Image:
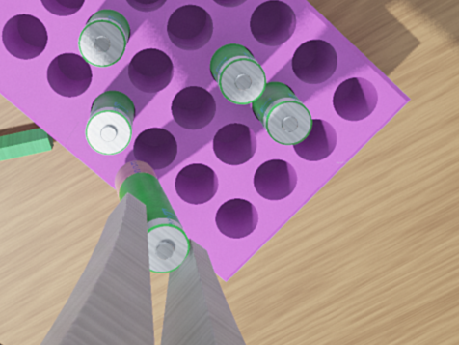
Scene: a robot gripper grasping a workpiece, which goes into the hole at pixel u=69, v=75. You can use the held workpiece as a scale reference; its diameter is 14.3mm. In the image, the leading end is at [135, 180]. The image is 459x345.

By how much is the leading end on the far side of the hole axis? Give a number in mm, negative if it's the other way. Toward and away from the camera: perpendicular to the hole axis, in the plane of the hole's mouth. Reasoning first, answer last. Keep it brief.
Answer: Leading end at [135, 180], hole at [69, 75]
Gap along the axis ≈ 6.1 mm
Pushed straight in, it lands at [135, 173]
Its miss has a component of 80.2 px away from the camera
Scale that way ≈ 2.8 px/mm
Offset = 80.2 / 2.8 = 28.6 mm
Final answer: 28.6
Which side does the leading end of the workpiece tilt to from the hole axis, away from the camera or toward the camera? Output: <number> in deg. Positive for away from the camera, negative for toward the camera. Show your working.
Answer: Leading end at [135, 180]
50 mm back along its center line: [163, 249]
If it were straight, that would be at [131, 251]
The difference has a component of 7.7 px toward the camera
At about 3.52 px/mm, that's 7.7 / 3.52 = 2.2 mm
Its back end leans asin(2.2 / 50) = 3° that way, so its leading end points away from the camera
Final answer: 3
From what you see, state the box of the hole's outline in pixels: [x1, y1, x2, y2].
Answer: [46, 52, 92, 97]
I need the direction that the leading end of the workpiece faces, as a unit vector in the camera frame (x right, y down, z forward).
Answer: [-0.17, -0.21, 0.96]
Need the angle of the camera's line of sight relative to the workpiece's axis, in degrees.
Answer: 23°
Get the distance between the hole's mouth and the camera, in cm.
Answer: 21.5 cm
